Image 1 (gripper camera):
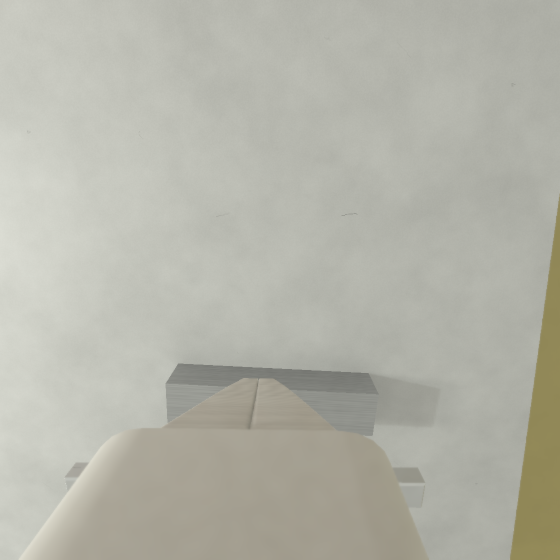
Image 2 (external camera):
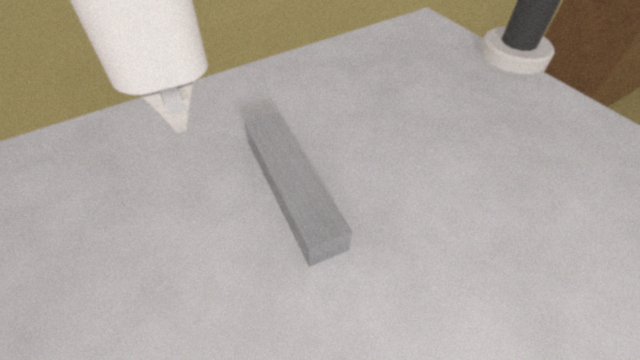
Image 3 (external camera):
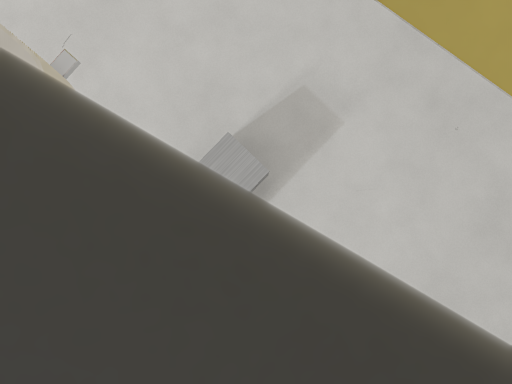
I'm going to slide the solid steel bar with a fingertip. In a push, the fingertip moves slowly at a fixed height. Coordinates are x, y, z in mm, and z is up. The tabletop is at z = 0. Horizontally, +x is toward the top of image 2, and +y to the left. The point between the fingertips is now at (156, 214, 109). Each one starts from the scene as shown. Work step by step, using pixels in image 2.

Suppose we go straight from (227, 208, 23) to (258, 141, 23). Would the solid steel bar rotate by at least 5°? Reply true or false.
Center of mass: (291, 180)
Path: (230, 146) to (303, 125)
Looking along the push, its line passes 56 mm left of the center of mass.
Pushing on the left turns it clockwise.
Answer: true

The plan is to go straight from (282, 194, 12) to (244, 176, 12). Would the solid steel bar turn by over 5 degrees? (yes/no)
Center of mass: (291, 180)
Path: (253, 117) to (267, 142)
Looking along the push, its line passes 3 mm right of the center of mass.
That leaves almost no lever to turn it.
Answer: no

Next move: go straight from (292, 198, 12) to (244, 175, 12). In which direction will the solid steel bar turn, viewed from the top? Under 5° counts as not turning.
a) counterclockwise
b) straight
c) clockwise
Center of mass: (291, 180)
Path: (251, 110) to (268, 141)
Looking along the push, its line passes 2 mm right of the center of mass.
That leaves almost no lever to turn it.
Answer: b
